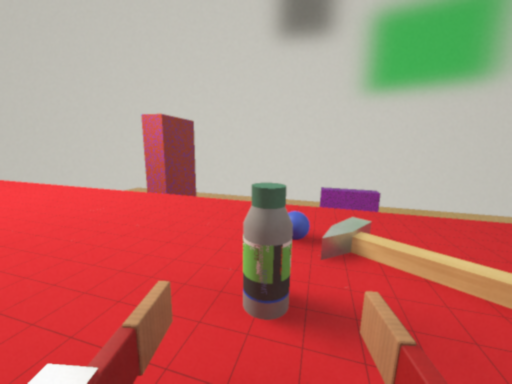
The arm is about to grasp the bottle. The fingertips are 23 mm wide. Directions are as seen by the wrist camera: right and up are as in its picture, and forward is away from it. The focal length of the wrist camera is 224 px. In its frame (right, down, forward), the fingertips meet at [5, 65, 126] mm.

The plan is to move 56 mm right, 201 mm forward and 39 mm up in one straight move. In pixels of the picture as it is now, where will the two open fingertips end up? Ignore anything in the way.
[261, 208] and [335, 211]

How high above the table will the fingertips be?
47 mm

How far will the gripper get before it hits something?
About 136 mm

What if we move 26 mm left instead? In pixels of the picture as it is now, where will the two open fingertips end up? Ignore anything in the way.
[126, 301] and [314, 312]

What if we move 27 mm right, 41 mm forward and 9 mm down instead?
[227, 287] and [372, 295]

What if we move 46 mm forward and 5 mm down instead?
[193, 279] and [333, 286]

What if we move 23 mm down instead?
[171, 341] and [362, 354]

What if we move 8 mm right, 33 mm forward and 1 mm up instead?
[200, 277] and [351, 285]

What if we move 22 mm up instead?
[171, 264] and [362, 273]

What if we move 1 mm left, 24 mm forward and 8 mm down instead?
[184, 295] and [343, 304]

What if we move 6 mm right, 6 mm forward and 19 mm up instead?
[185, 266] and [367, 274]
